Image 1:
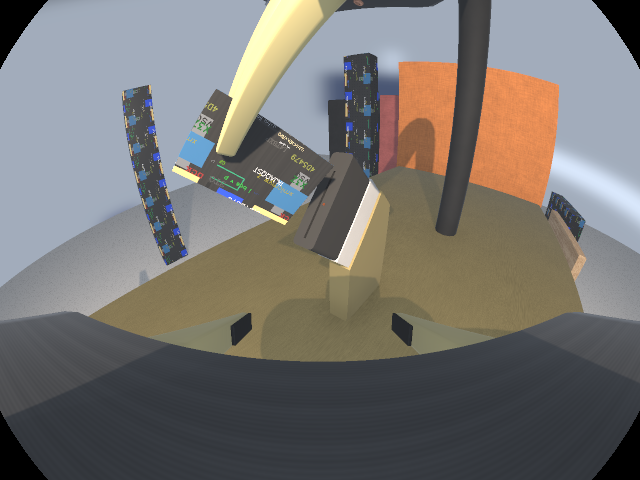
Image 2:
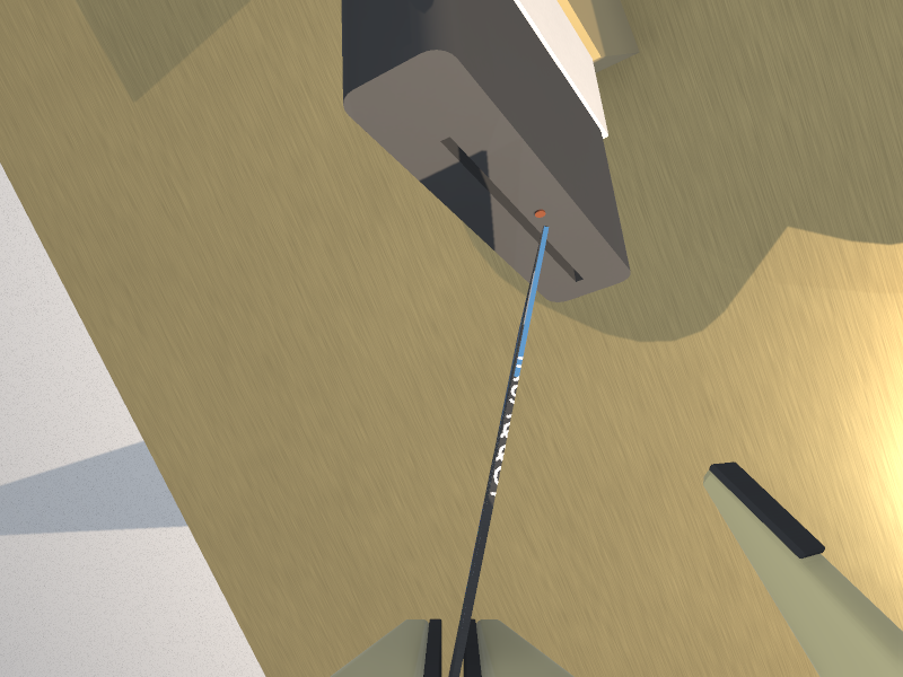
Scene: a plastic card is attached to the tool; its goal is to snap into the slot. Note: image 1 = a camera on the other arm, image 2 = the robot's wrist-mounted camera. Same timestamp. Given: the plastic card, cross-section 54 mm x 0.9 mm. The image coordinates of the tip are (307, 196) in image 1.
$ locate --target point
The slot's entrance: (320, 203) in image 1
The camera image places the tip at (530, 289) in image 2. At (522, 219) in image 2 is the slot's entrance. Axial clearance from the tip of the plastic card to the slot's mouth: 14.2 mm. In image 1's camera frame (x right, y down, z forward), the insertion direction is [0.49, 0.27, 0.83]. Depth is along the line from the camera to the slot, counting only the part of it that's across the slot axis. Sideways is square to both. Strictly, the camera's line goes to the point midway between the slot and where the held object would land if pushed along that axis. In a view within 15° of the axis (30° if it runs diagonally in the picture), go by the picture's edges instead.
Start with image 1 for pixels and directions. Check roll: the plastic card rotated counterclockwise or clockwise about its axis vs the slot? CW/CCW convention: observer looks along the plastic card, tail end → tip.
Clockwise
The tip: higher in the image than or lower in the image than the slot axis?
Lower
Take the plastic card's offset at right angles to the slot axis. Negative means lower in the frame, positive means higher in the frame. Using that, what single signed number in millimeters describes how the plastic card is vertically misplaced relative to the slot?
-1.5 mm
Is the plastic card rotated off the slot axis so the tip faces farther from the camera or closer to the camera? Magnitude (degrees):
Closer, 18°
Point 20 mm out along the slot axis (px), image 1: (304, 191)
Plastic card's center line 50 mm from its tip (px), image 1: (243, 159)
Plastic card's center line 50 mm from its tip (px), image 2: (474, 570)
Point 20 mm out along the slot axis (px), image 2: (535, 313)
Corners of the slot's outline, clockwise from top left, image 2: (441, 143), (451, 138), (582, 278), (574, 281)
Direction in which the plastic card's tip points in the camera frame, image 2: [0.21, -0.94, 0.28]
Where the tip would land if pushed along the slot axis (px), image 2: (521, 224)
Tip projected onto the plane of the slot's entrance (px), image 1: (318, 204)
